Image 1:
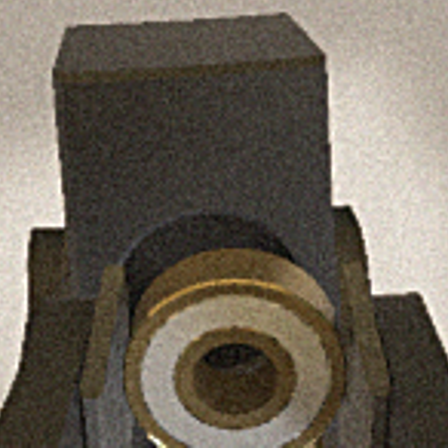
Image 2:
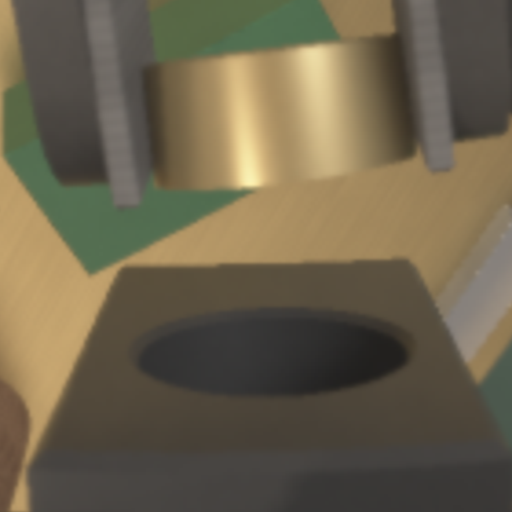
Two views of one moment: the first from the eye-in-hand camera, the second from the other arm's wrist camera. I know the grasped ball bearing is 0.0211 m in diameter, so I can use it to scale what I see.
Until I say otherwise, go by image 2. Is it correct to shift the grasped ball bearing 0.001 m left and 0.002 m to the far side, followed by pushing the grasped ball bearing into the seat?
No. That move goes the wrong way. Swing the grasped ball bearing's rear end 6° right and 5° to the near side, pivoting on its leading end. Move the grasped ball bearing 0.001 m left and 0.002 m to the near side. Then slide it straight in.
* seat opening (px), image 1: (209, 297)
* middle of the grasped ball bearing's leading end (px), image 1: (234, 340)
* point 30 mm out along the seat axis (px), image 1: (238, 434)
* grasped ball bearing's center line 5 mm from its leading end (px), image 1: (234, 359)
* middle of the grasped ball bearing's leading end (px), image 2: (286, 170)
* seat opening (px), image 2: (272, 347)
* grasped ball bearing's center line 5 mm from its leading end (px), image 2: (278, 109)
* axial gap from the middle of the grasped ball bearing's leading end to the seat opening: 0.014 m
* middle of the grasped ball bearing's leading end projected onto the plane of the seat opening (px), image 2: (290, 340)
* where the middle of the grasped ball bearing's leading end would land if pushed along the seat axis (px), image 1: (220, 283)
